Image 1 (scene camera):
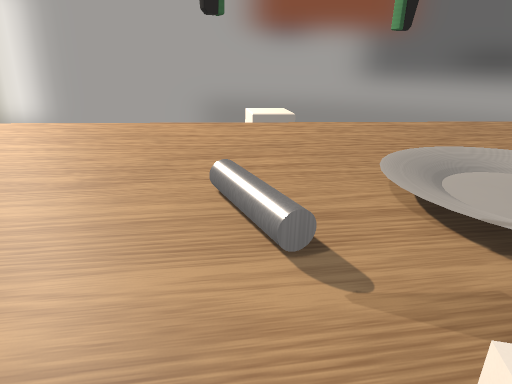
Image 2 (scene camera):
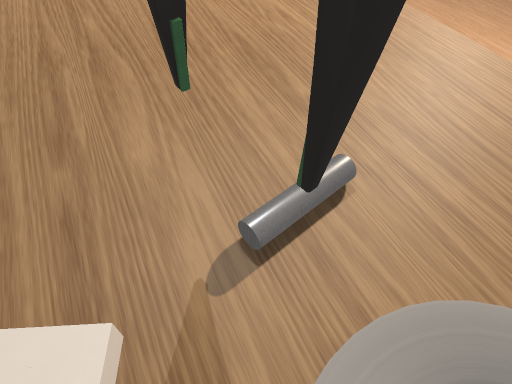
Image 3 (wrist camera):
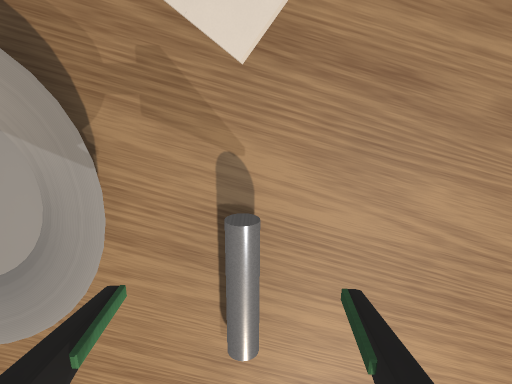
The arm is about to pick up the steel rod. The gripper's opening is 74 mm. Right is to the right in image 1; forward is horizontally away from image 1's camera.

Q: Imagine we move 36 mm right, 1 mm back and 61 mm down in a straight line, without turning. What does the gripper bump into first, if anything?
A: Nothing
